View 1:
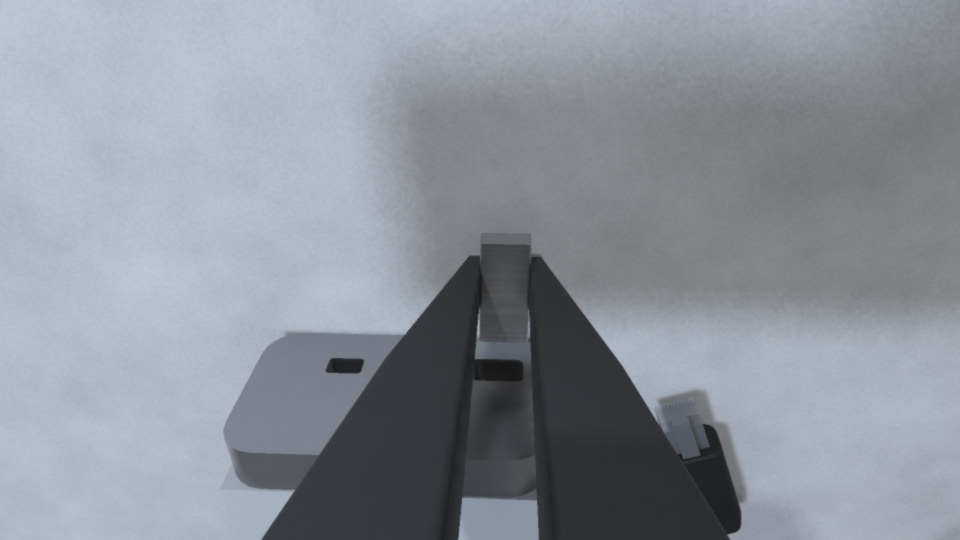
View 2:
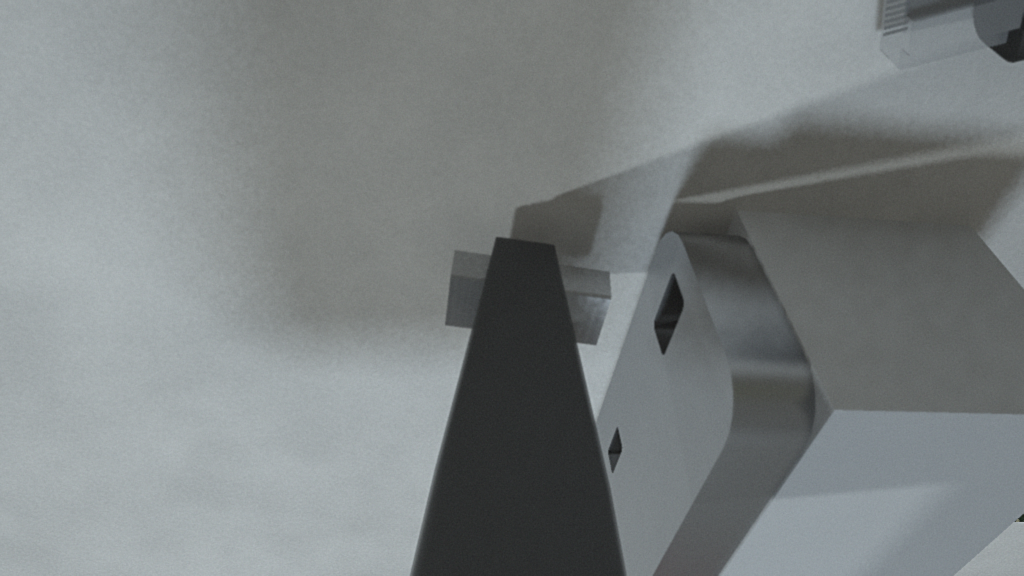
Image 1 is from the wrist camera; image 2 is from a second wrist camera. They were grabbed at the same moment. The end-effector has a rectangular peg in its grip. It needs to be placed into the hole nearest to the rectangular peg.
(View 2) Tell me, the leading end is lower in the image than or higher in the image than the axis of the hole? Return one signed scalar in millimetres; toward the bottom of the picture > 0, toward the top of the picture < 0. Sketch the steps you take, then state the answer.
Leading end at (602, 308), hole at (668, 314)
Gap along the axis ≈ 12.4 mm
Pushed straight in, it lands at (671, 311)
Its miss has a component of 2.8 px toward the top of the picture
Scale that way ≈ 5.71 px/mm
Offset = 2.8 / 5.71 = 0.5 mm
=> -0.5
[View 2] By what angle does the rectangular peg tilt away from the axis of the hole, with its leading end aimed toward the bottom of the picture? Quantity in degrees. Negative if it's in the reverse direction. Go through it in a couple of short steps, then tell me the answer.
Leading end at (602, 308)
20 mm back along its center line: (487, 293)
If it were straight, that would be at (486, 303)
The difference has a component of 10.8 px toward the top of the picture
At about 5.93 px/mm, that's 10.8 / 5.93 = 1.8 mm
Its tail end leans asin(1.8 / 20) = 5° that way, so its leading end points toward the bottom of the picture
=> 5
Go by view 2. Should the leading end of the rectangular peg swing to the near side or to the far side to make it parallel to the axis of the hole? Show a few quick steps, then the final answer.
If it were straight, the rectangular peg would be seen about 74° from end-on
It's seen about 80° from end-on
Its tail end leans 80 - 74 = 6° to the far side, so its leading end points to the near side
=> far side
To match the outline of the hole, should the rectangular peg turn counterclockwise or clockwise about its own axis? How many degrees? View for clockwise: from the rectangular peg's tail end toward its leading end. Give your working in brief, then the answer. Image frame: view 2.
Across its leading end, its midline runs from (595, 333) to (610, 283)
Matched to the hole, that would run from (595, 333) to (610, 283)
So it's rolled about 0°
=> 0 deg
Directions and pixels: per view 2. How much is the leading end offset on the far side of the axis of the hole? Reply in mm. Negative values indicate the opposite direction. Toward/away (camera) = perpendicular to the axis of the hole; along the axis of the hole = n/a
-1.5
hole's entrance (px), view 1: (497, 369)
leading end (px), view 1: (503, 335)
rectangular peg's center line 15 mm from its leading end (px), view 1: (504, 281)
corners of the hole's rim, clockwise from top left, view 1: (472, 358), (523, 359), (523, 381), (470, 380)
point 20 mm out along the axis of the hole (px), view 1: (498, 308)
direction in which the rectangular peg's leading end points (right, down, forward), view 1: [-0.01, 0.91, 0.42]
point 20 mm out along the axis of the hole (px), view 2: (556, 309)
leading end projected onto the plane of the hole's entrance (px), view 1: (502, 371)
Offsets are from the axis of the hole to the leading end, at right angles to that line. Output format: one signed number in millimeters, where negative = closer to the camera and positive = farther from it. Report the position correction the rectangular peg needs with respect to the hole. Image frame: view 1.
0.8
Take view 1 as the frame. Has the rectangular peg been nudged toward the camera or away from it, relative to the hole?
Toward it
